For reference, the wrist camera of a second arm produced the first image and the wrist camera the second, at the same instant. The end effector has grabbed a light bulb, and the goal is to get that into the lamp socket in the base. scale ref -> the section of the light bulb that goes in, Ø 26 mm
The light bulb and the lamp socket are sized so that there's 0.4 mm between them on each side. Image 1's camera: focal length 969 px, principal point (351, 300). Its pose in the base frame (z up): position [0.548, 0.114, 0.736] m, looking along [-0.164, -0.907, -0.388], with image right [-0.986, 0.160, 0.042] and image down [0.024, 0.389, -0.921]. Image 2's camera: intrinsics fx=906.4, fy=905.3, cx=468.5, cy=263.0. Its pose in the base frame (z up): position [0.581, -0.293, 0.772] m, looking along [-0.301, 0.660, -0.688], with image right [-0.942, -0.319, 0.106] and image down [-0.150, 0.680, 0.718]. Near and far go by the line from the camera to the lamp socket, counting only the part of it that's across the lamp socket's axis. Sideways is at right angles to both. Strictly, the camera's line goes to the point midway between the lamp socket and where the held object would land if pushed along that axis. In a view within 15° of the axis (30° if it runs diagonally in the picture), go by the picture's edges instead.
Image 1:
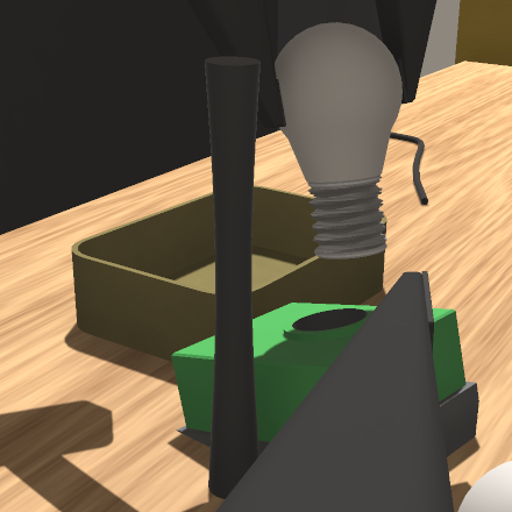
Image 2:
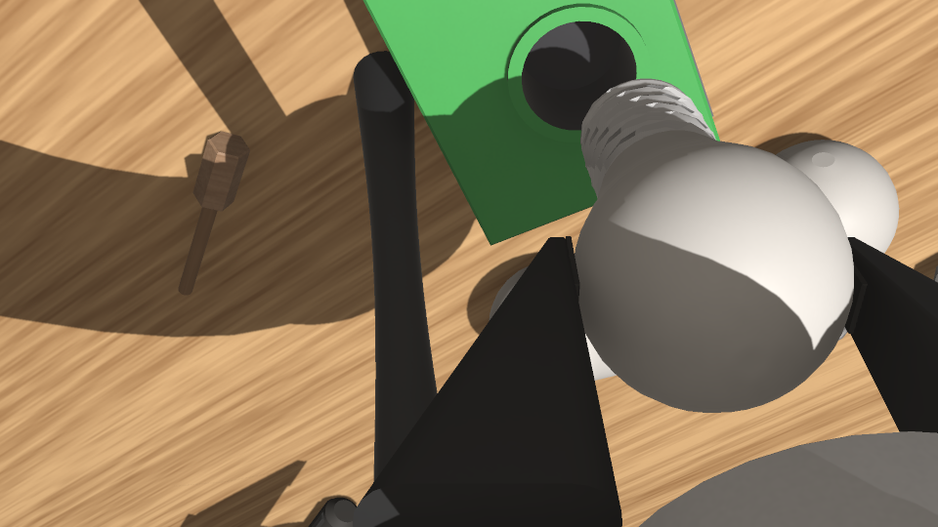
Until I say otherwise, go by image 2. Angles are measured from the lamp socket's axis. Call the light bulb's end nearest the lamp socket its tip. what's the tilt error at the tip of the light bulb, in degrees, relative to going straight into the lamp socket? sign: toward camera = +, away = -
+3°

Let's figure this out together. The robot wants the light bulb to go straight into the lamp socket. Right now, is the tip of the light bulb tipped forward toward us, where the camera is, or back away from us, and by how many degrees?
Forward toward us, 3 degrees.

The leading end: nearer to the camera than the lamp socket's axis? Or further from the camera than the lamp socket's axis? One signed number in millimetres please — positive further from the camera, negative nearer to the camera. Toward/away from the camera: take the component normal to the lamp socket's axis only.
+7

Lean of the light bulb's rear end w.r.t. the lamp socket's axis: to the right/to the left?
Right

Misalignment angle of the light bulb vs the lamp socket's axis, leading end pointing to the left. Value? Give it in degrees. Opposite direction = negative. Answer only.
+3
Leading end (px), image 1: (351, 251)
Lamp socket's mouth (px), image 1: (329, 319)
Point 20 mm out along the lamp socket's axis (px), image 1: (320, 264)
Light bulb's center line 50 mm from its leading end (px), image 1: (336, 104)
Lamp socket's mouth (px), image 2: (579, 77)
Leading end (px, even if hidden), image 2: (638, 131)
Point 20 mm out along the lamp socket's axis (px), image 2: (588, 111)
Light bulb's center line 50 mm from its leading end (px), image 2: (701, 262)
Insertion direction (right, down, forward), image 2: [0.00, -0.54, 0.84]
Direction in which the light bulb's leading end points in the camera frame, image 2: [-0.06, -0.56, 0.83]
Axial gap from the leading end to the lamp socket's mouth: 22 mm
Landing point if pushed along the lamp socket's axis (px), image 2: (623, 92)
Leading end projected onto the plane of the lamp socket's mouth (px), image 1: (361, 313)

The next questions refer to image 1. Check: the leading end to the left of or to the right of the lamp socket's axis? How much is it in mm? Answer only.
Right, 11 mm

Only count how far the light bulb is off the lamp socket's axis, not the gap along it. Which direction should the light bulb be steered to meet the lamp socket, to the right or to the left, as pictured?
It should be steered to the left.
